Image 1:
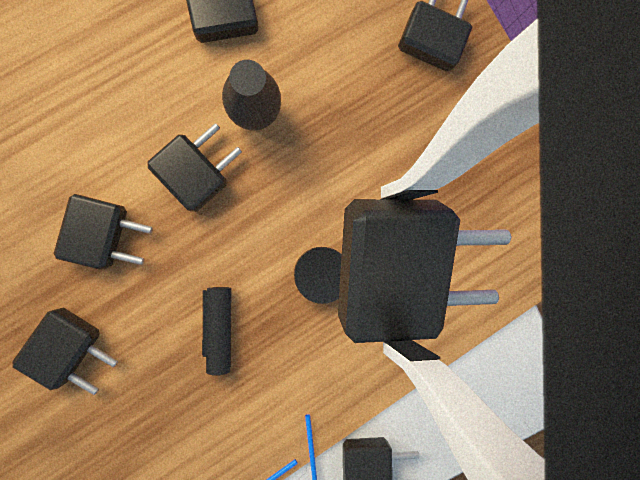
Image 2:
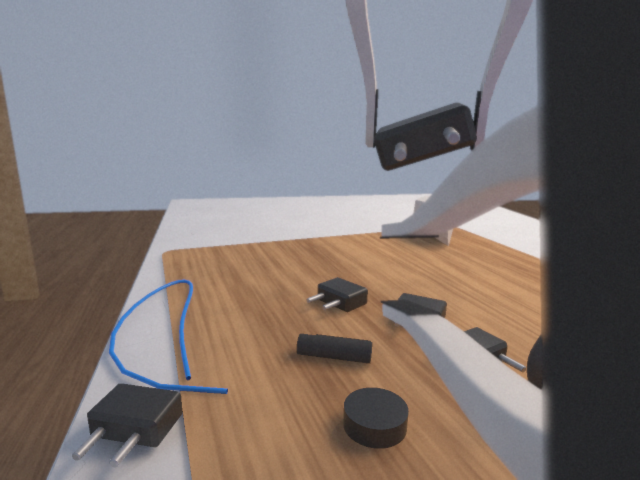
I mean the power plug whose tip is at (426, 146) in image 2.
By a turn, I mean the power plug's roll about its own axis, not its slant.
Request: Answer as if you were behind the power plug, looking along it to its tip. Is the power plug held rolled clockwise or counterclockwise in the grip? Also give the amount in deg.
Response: Clockwise, 20.1 degrees
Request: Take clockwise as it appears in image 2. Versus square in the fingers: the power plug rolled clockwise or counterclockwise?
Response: Counterclockwise
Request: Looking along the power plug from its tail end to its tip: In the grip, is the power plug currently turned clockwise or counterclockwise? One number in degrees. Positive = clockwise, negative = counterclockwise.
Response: 20.1
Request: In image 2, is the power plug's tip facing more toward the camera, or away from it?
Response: Toward
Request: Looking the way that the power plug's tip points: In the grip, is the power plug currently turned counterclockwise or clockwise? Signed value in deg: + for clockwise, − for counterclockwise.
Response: 20.1
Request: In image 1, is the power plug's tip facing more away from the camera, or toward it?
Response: Away
